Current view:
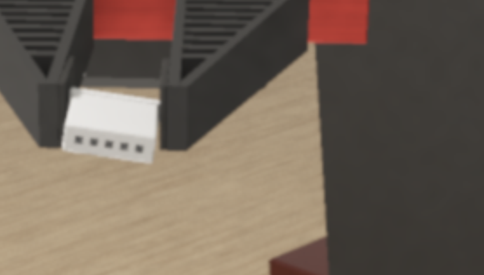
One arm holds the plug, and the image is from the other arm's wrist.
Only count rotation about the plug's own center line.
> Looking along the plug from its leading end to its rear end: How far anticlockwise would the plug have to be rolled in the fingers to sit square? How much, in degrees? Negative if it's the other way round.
8
